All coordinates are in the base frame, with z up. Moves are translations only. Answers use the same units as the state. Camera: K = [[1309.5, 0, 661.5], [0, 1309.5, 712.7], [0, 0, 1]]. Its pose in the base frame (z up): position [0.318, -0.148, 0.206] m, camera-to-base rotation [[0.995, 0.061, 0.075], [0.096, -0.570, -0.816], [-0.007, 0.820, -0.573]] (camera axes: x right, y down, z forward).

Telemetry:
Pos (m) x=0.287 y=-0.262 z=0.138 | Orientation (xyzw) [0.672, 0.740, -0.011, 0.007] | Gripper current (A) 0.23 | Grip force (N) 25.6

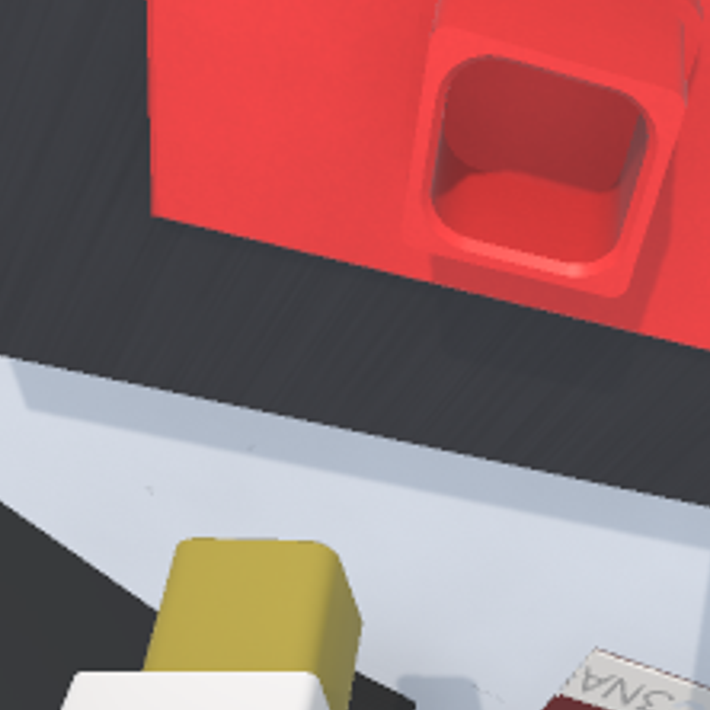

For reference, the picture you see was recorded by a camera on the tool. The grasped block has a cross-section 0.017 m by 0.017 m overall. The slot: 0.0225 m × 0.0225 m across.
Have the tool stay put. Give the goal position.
x=0.287 y=-0.262 z=0.138
